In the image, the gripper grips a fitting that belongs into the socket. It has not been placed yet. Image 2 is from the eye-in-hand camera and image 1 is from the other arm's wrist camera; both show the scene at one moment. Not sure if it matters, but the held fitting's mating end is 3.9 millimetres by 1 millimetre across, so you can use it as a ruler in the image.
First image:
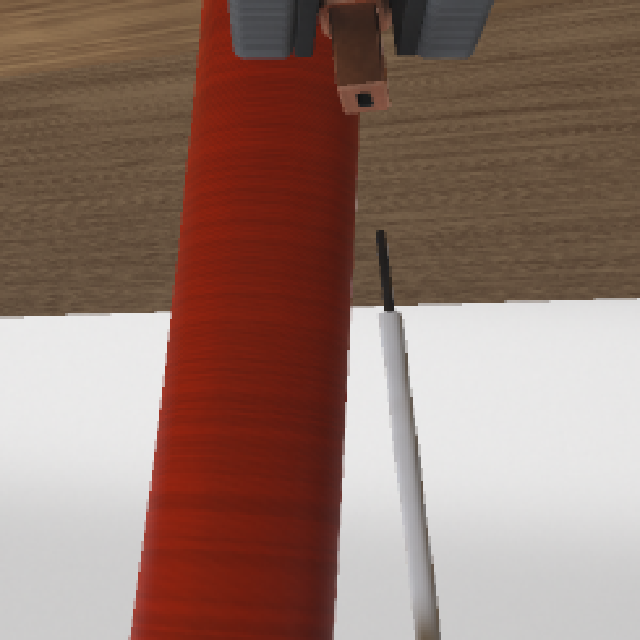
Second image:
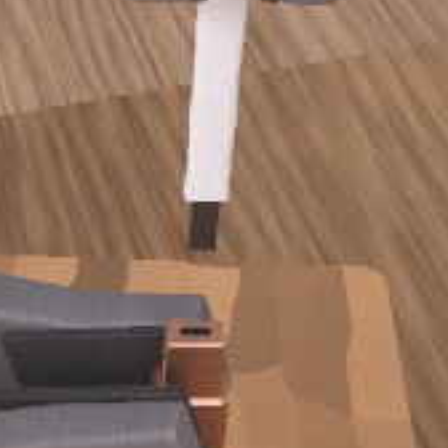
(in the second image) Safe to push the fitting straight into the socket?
Yes. It's lined up and straight, so push it straight in.

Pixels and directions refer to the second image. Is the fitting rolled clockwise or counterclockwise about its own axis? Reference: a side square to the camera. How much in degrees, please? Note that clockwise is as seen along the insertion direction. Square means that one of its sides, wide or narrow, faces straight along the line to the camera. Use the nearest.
Unclear from this view: probably between 0° and 34° counterclockwise. I'd look again from closer, or from another side.
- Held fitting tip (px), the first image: (380, 234)
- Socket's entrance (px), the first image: (364, 100)
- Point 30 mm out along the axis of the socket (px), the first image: (394, 349)
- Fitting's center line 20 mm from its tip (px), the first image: (401, 410)
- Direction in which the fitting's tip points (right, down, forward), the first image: [-0.06, -0.93, 0.35]
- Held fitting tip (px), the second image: (201, 247)
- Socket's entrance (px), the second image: (195, 331)
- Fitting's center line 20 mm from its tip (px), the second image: (211, 136)
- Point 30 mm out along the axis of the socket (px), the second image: (208, 175)
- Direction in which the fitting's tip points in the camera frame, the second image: [-0.01, 0.83, 0.55]
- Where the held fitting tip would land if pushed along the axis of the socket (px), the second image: (194, 331)
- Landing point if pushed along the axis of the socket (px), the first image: (364, 99)
